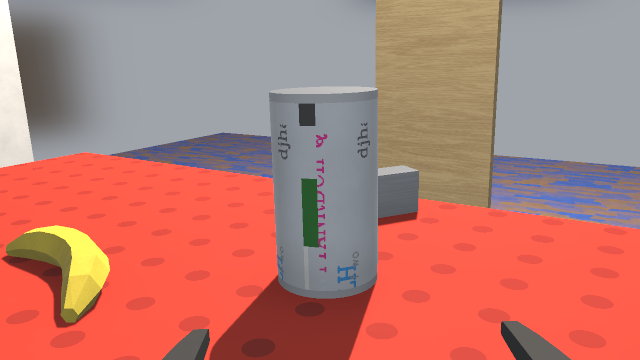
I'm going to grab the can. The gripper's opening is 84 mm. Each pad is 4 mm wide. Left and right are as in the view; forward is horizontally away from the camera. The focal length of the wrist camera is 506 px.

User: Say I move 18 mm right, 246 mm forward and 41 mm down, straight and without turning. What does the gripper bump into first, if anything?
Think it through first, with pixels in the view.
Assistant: Path of the gripper's tip: [355, 330] to [357, 210]
Height above the table: 65 mm to 25 mm
After 162 mm, a finger hits the can at [287, 229].
Answer: The can

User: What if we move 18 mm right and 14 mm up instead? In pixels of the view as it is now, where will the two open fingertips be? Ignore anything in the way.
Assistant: [268, 288] and [566, 281]

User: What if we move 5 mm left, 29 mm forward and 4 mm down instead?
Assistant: [214, 300] and [458, 294]

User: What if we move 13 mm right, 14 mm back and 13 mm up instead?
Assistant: [243, 315] and [572, 306]

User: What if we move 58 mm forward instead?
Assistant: [240, 257] and [450, 251]

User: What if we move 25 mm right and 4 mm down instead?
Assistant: [295, 346] and [585, 338]
